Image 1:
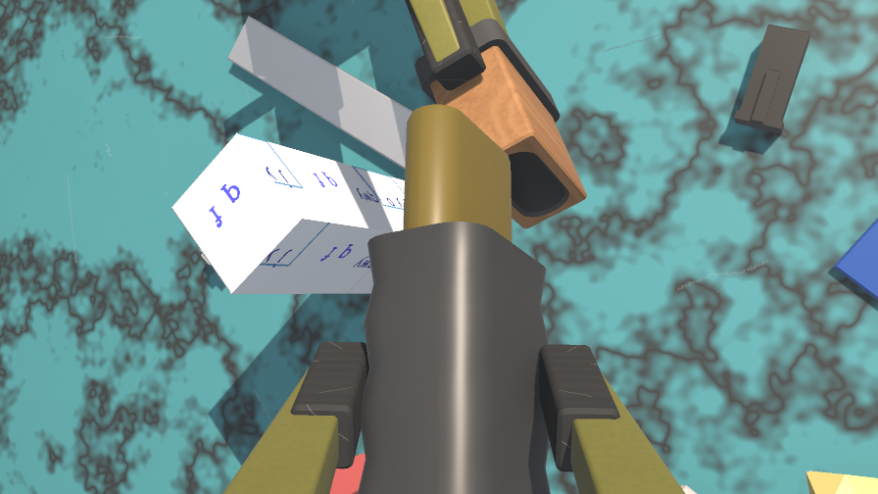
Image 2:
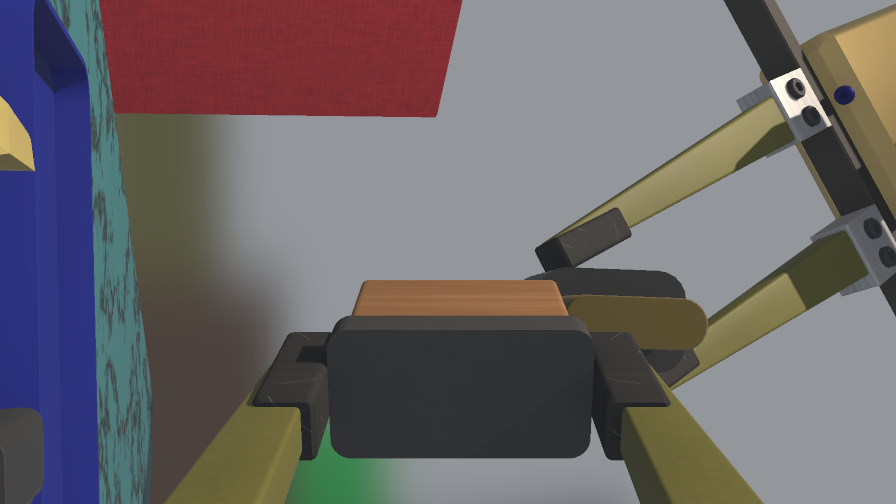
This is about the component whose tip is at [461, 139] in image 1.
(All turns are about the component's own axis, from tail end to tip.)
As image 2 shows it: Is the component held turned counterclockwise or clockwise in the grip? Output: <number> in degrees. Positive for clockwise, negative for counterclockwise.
29

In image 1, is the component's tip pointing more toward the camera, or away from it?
away

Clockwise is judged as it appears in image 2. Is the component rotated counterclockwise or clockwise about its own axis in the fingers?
clockwise
